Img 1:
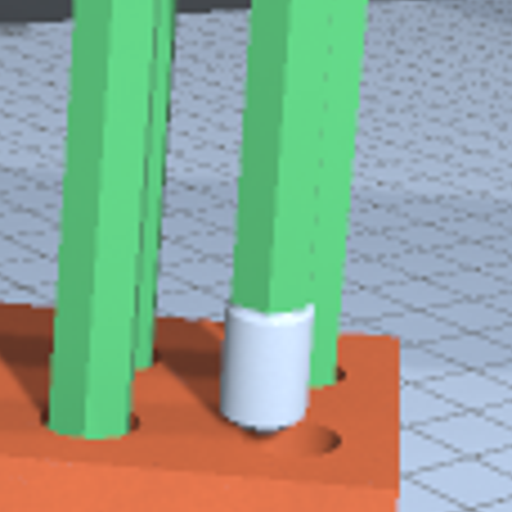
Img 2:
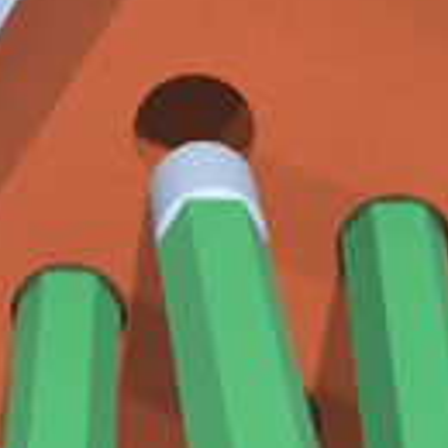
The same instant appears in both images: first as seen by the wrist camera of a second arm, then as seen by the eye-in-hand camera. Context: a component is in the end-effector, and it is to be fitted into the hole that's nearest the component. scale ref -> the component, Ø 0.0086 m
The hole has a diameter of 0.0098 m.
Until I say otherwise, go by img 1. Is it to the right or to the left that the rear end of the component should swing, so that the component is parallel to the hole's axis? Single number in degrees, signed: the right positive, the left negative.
0
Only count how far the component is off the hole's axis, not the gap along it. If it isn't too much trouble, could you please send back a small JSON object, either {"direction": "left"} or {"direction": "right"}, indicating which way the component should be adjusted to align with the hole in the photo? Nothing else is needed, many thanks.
{"direction": "right"}
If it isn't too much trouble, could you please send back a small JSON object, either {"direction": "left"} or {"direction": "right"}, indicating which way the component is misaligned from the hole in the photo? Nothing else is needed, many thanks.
{"direction": "left"}
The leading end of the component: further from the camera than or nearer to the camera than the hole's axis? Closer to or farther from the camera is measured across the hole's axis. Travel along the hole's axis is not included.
Further
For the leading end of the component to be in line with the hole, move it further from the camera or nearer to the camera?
Nearer
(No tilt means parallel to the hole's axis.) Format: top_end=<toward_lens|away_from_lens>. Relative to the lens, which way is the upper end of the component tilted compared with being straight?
top_end=toward_lens
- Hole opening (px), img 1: [290, 437]
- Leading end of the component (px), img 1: [262, 416]
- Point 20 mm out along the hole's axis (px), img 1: [307, 236]
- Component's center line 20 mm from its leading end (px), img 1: [276, 225]
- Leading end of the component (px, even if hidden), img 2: [201, 188]
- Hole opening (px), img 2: [194, 131]
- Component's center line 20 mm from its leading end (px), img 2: [219, 279]
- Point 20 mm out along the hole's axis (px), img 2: [195, 241]
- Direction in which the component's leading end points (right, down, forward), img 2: [-0.04, -0.49, 0.87]
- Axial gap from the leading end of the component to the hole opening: 0.5 mm
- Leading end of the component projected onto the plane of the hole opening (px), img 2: [201, 186]
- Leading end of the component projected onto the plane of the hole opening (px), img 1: [261, 421]
